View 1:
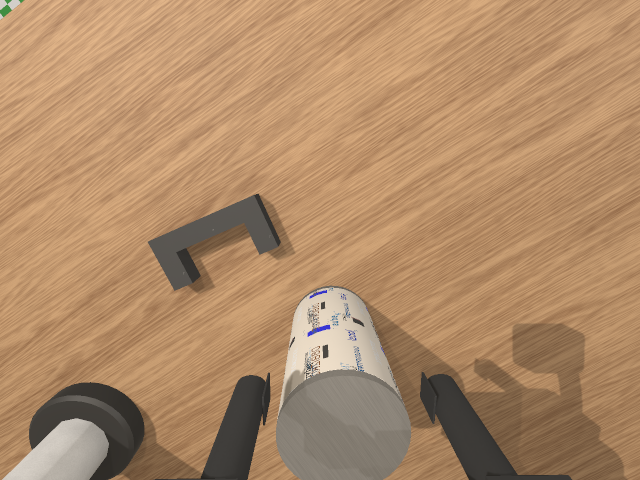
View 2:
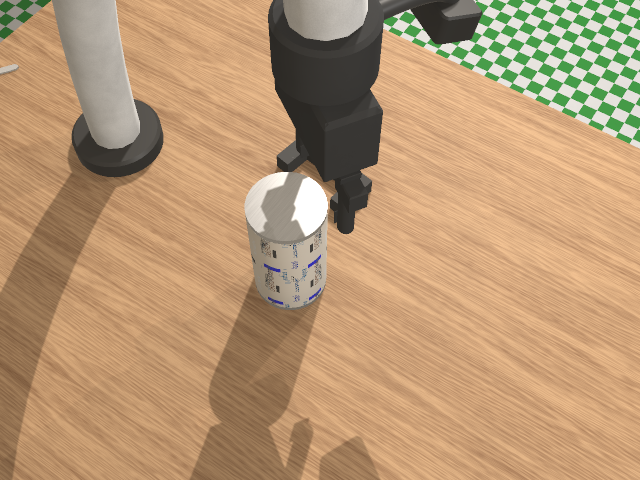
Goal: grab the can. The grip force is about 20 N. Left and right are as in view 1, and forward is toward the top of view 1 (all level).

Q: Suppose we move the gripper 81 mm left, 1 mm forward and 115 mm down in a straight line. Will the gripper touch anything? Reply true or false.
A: true
